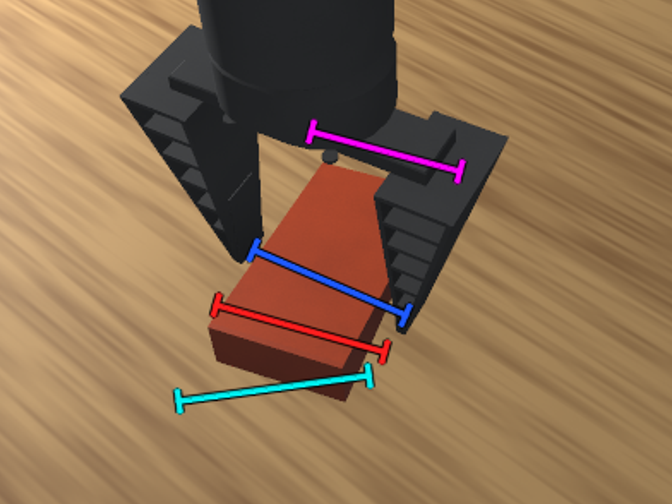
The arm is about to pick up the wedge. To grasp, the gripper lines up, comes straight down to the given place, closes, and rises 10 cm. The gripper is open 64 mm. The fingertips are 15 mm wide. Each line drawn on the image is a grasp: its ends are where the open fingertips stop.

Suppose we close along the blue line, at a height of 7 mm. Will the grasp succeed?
Yes
